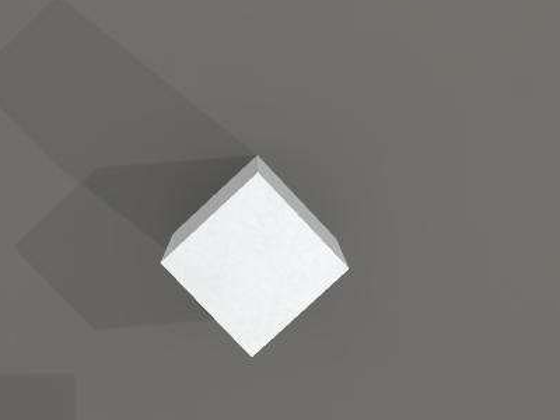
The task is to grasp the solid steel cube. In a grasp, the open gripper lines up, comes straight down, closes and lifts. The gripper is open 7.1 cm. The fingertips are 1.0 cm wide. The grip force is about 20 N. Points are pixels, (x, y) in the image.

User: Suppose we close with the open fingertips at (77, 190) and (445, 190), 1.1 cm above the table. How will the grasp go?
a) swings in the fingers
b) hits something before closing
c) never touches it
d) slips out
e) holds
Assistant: d
